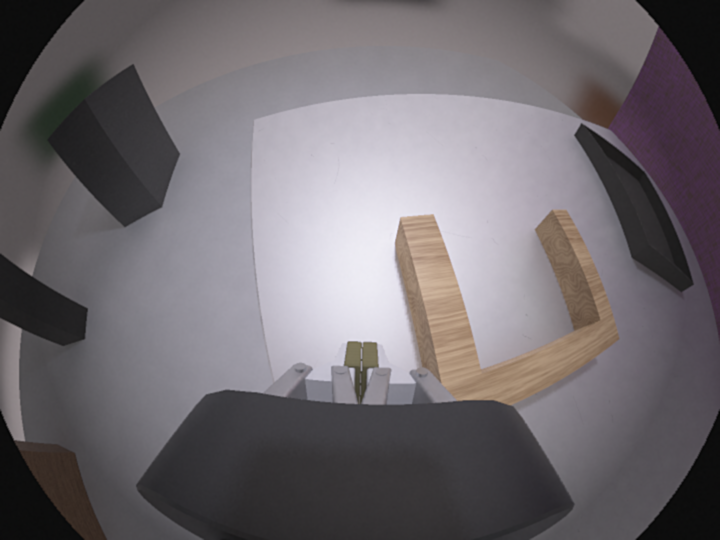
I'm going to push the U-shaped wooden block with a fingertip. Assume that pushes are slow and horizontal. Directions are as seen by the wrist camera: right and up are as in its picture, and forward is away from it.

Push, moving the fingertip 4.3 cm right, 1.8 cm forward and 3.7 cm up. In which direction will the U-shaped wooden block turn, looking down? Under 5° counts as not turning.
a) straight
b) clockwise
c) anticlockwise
b
